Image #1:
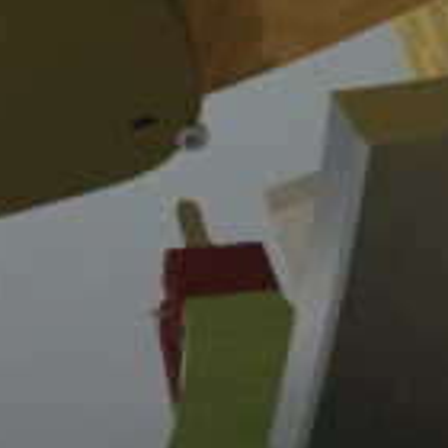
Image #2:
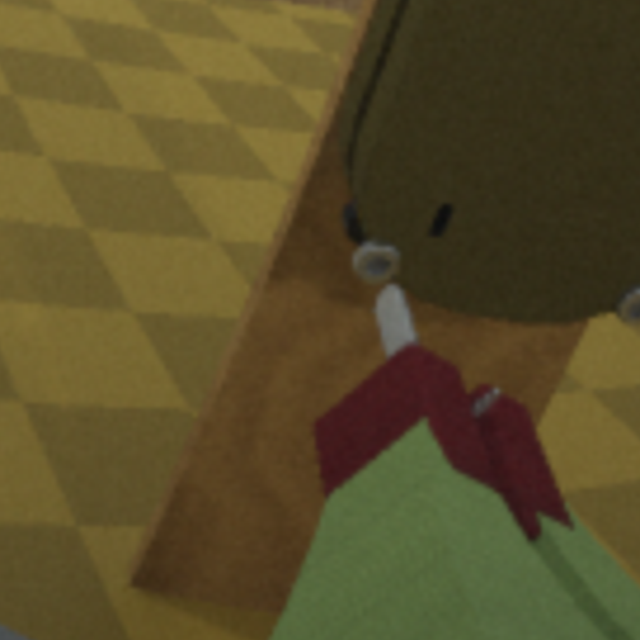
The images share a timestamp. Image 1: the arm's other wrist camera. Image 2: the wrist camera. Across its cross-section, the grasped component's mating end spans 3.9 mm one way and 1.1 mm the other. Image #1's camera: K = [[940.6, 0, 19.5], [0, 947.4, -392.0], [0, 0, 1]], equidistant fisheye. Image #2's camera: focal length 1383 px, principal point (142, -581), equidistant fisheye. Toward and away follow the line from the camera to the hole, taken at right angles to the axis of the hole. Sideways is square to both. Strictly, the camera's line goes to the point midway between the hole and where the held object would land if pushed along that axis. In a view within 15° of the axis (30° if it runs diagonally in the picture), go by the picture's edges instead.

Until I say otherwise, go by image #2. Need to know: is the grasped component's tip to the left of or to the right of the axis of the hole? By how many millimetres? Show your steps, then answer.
Tip at (386, 290), hole at (441, 221)
Gap along the axis ≈ 14.1 mm
Pushed straight in, it lands at (366, 231)
Its miss has a component of 73.3 px left
Scale that way ≈ 8.58 px/mm
Offset = 73.3 / 8.58 = 8.5 mm
So: 8.5 mm left
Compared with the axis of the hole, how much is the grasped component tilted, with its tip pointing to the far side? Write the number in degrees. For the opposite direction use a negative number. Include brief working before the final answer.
Tip at (386, 290)
10 mm back along its center line: (401, 344)
If it were straight, that would be at (401, 337)
The difference has a component of 5.7 px to the far side
At about 7.56 px/mm, that's 5.7 / 7.56 = 0.8 mm
Its rear end leans asin(0.8 / 10) = 5° that way, so its tip points to the near side
So: -5
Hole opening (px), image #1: (143, 122)
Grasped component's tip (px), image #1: (185, 200)
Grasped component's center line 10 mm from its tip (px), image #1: (195, 237)
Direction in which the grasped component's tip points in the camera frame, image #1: [0.00, 0.00, 1.00]
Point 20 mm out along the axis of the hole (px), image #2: (478, 305)
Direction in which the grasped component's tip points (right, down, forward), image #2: [0.00, 0.00, 1.00]
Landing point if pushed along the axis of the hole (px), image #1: (177, 151)
